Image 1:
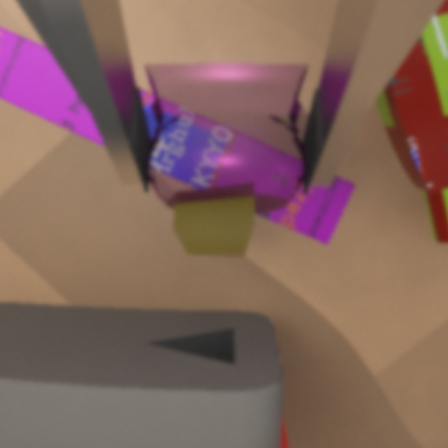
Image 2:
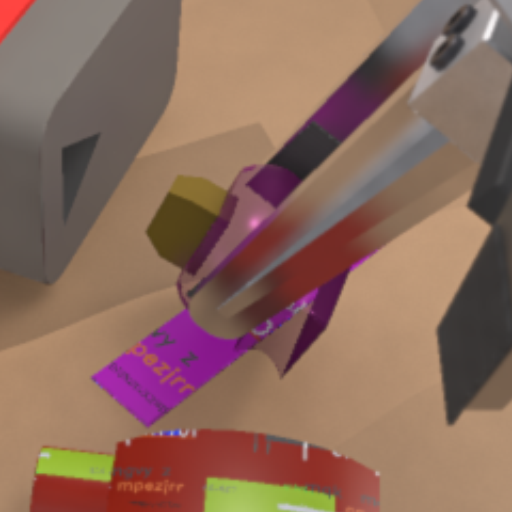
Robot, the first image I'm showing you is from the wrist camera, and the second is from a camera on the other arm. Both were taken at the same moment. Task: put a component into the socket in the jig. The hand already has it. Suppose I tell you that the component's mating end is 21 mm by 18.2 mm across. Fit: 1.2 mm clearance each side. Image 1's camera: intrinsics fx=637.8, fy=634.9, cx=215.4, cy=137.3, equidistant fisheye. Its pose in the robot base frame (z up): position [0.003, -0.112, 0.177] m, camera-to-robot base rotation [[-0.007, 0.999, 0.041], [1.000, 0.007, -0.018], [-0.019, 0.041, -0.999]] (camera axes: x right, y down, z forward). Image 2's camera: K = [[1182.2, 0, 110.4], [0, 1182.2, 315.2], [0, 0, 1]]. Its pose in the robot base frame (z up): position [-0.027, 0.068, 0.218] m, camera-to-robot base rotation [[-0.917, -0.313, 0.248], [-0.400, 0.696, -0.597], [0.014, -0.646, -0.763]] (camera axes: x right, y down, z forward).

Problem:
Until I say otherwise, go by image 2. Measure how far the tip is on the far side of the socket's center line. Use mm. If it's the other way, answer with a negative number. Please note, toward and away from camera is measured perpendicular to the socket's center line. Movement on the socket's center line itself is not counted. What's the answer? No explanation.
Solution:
-6.5
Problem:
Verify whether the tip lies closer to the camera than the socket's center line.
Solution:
yes
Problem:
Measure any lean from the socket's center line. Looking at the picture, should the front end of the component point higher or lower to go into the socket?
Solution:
lower
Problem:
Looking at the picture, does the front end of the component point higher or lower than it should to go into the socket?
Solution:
higher
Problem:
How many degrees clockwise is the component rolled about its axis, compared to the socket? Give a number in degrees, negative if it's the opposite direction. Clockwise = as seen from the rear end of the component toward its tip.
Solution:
0
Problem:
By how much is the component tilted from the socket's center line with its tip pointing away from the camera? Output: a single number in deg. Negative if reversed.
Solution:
-14
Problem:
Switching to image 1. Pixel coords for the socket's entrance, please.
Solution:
x=204, y=344
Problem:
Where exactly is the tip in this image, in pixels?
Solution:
x=226, y=254
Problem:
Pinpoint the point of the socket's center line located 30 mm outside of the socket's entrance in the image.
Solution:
x=205, y=224
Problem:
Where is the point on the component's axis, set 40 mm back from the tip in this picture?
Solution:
x=226, y=90
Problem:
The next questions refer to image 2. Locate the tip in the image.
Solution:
x=163, y=199
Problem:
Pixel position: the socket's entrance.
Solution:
x=75, y=169
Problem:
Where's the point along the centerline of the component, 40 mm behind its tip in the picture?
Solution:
x=319, y=289
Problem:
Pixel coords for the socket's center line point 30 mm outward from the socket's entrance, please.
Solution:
x=196, y=207
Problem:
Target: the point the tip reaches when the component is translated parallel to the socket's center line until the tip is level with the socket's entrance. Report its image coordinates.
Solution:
x=66, y=169
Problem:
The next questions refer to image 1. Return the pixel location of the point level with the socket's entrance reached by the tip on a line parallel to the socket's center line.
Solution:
x=225, y=351
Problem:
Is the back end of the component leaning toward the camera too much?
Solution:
No
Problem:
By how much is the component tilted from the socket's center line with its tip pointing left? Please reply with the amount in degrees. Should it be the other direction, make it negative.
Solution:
0
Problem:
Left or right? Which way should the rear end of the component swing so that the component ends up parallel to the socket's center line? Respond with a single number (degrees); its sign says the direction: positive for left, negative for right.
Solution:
0
